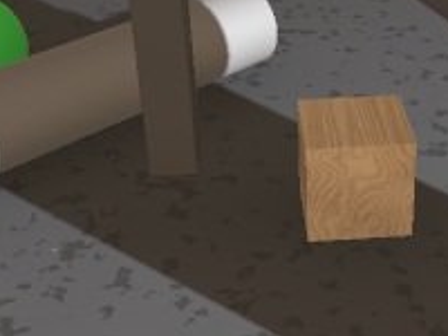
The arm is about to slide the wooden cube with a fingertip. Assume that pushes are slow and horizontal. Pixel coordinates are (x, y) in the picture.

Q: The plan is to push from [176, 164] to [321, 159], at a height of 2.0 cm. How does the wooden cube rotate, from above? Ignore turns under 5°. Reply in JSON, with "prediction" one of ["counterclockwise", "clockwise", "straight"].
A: {"prediction": "straight"}

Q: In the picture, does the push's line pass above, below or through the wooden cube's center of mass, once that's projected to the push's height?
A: Through it
